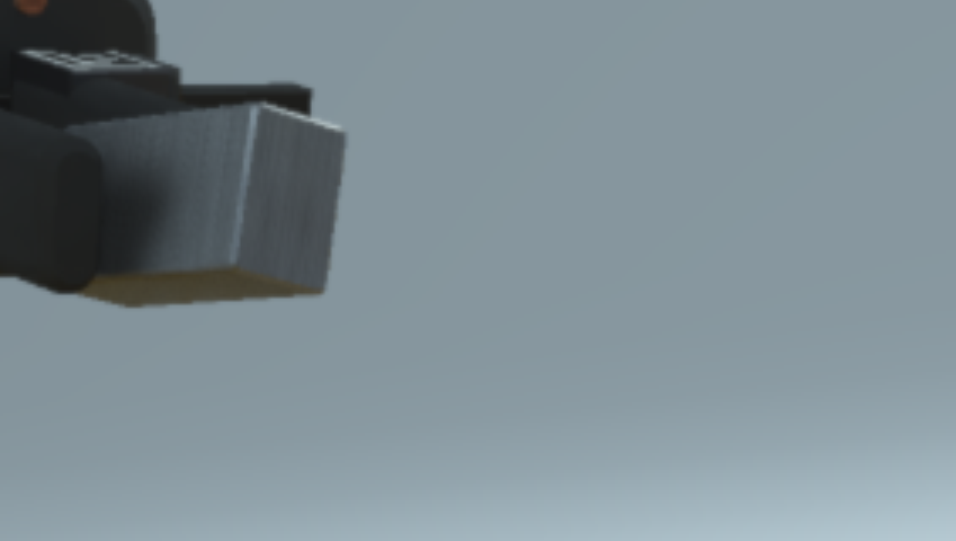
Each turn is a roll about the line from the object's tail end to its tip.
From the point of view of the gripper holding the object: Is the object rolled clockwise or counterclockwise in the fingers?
Counterclockwise
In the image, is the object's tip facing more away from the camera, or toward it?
Toward
